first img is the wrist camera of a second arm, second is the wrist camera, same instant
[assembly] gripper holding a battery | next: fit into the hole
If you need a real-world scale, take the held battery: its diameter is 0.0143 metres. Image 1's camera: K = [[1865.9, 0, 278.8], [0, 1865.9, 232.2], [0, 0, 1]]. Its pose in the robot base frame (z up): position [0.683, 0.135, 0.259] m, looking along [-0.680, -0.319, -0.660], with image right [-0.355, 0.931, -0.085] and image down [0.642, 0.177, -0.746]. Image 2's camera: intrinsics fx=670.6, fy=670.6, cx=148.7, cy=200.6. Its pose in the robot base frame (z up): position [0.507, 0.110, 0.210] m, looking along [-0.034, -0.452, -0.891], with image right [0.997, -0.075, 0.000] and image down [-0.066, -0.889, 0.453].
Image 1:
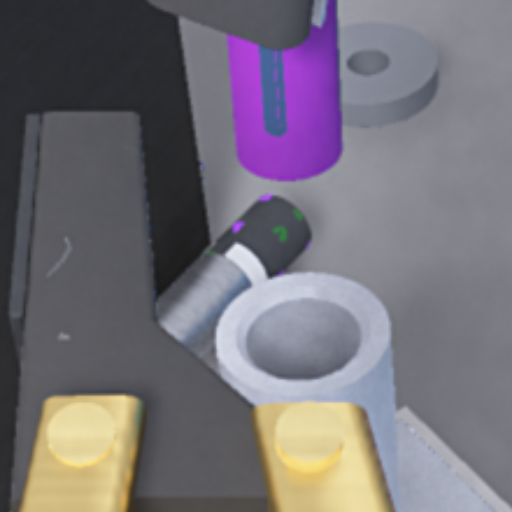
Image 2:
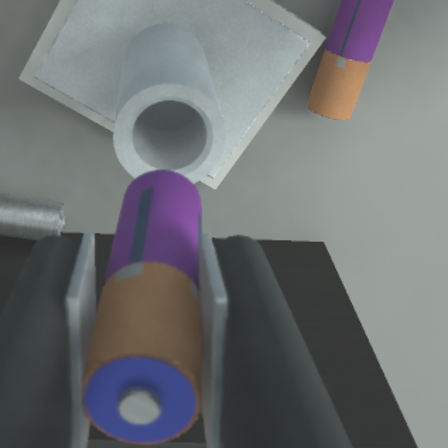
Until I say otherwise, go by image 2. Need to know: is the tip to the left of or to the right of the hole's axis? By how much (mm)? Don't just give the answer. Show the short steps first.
Tip at [162, 204], hole at [169, 138]
Gap along the axis ≈ 31.8 mm
Pushed straight in, it lands at [159, 139]
Its miss has a component of 9.8 px left
Scale that way ≈ 4.47 px/mm
Offset = 9.8 / 4.47 = 2.2 mm
Final answer: 2.2 mm left

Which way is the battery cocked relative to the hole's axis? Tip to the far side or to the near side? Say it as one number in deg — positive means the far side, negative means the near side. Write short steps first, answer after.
Tip at [162, 204]
50 mm back along its center line: [139, 401]
If it were straight, that would be at [169, 403]
The difference has a component of 2.7 px to the near side
At about 6.57 px/mm, that's 2.7 / 6.57 = 0.4 mm
Its rear end leans asin(0.4 / 50) = 0° that way
Final answer: 0
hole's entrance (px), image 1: [302, 332]
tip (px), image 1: [289, 151]
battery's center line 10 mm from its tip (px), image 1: [285, 89]
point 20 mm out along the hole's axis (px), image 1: [291, 228]
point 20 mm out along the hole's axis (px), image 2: [172, 175]
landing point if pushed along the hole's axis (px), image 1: [307, 321]

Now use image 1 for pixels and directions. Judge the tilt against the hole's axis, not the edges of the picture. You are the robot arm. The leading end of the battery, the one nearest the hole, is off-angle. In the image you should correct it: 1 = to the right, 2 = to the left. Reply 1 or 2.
1
